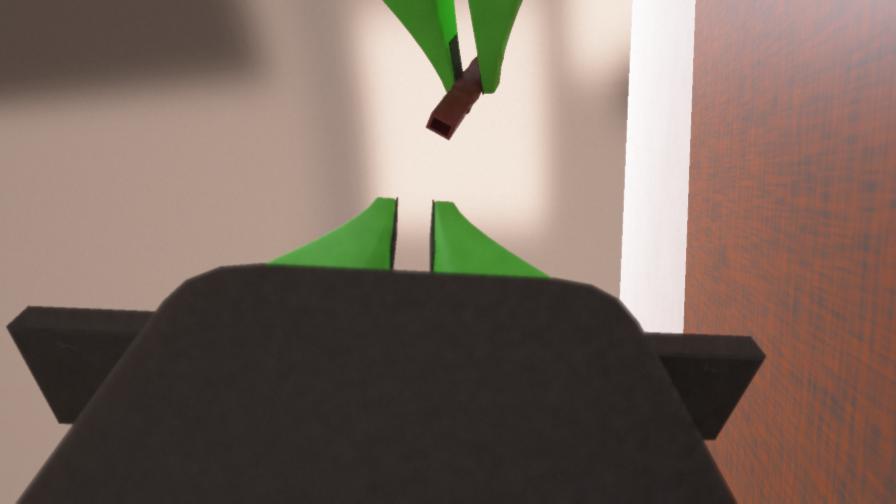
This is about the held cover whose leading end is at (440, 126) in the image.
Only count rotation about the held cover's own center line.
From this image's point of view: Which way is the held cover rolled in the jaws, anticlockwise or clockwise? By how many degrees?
Clockwise, 32°
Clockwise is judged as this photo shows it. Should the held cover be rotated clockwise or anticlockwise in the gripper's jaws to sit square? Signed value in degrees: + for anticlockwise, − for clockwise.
32
